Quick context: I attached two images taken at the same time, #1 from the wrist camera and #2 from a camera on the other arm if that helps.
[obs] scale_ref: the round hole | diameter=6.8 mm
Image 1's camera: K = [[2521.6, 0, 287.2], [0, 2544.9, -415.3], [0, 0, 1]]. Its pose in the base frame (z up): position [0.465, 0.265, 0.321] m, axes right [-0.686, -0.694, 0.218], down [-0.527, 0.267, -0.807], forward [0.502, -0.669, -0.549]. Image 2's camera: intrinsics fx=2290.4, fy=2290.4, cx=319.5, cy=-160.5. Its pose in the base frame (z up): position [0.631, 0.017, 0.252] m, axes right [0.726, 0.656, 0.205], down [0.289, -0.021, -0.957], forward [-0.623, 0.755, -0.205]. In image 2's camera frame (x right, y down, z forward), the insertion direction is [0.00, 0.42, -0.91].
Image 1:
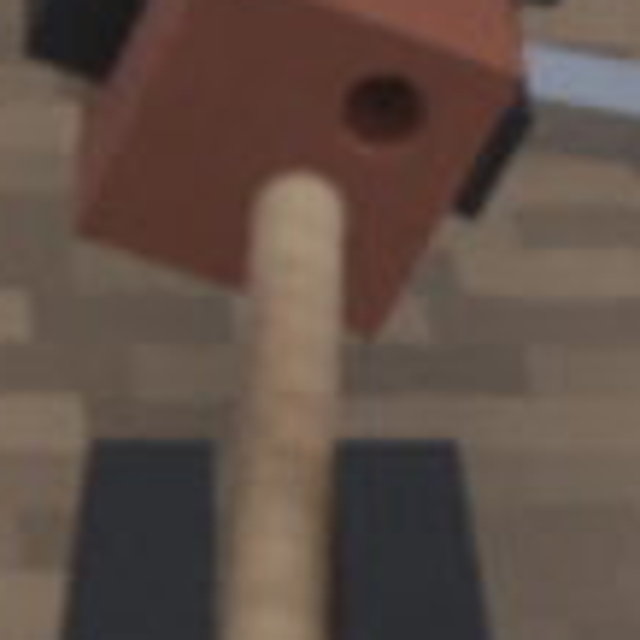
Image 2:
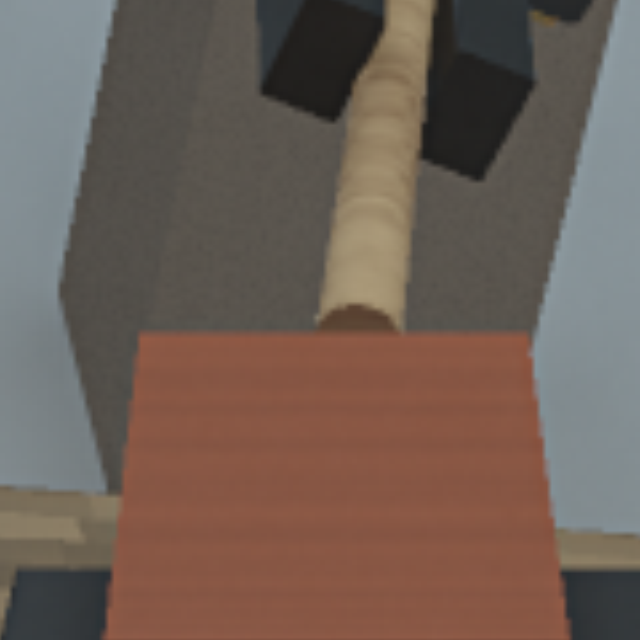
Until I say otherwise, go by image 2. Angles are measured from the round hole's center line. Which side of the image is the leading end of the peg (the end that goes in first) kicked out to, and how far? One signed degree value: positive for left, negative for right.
5°
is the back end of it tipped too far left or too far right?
right
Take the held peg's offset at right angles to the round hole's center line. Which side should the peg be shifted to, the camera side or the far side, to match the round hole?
The camera side, 3 mm.
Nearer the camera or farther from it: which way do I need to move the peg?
Nearer the camera.
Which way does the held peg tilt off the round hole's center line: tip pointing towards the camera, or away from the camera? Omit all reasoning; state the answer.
away
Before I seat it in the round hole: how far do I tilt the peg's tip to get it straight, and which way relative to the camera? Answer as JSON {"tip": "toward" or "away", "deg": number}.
{"tip": "toward", "deg": 2}
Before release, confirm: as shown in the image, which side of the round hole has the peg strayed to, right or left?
Right
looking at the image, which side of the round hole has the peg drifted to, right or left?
right
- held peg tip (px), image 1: (298, 213)
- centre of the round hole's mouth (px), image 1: (382, 114)
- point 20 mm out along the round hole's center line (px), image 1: (403, 272)
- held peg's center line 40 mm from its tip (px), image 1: (277, 581)
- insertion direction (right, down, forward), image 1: [-0.04, -0.37, 0.93]
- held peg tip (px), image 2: (358, 338)
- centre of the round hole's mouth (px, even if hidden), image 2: (267, 418)
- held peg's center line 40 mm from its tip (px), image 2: (392, 60)
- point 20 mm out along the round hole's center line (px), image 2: (272, 253)
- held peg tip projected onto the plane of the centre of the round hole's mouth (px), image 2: (360, 450)
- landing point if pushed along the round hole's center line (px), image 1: (291, 114)
